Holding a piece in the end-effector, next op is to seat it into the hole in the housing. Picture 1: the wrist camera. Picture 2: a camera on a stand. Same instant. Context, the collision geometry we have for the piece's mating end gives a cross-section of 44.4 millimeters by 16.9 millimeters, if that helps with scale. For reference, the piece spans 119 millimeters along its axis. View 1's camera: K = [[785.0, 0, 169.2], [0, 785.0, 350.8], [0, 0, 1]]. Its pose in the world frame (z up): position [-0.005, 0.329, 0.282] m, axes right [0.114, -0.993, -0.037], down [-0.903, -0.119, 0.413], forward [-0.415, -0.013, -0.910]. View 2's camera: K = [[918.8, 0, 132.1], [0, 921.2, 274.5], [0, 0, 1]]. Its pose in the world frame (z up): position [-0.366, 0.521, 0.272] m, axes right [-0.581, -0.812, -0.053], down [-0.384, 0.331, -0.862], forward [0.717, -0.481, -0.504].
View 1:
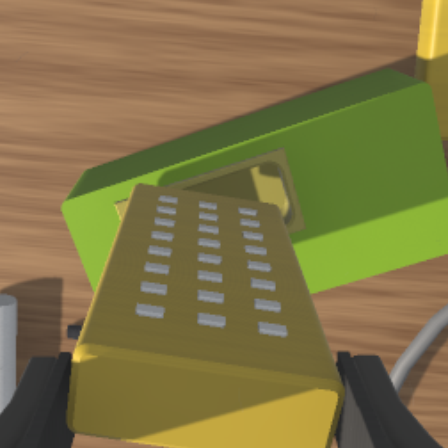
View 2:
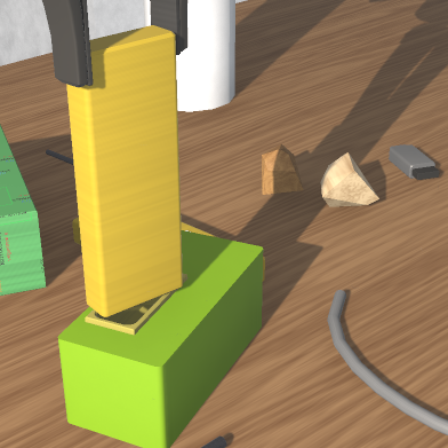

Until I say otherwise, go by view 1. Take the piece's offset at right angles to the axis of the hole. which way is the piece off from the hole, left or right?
left
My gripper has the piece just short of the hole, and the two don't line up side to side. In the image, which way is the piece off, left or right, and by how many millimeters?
Left, 2.3 mm
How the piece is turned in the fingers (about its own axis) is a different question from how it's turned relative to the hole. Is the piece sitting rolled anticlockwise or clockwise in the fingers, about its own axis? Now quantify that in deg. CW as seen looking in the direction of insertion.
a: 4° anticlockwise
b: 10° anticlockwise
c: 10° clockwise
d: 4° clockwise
c
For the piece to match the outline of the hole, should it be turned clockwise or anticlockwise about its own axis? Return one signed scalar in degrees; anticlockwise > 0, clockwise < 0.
27
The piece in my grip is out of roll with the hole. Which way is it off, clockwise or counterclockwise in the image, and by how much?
Clockwise, by 27°.
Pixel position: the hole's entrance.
(210, 216)
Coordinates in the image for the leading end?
(202, 220)
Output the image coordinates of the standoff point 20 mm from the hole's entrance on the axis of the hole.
(211, 235)
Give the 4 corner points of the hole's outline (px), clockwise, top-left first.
(125, 210), (277, 160), (295, 223), (147, 269)
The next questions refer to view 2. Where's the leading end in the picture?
(135, 296)
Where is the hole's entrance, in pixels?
(137, 294)
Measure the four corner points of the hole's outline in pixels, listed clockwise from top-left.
(93, 315), (143, 267), (180, 275), (131, 325)
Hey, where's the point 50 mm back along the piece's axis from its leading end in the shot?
(129, 197)
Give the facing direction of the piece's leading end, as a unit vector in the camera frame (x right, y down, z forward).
[0.05, 0.86, 0.50]
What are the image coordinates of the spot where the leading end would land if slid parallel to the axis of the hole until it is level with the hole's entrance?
(135, 297)
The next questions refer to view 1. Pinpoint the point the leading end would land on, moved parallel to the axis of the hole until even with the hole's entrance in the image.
(202, 219)
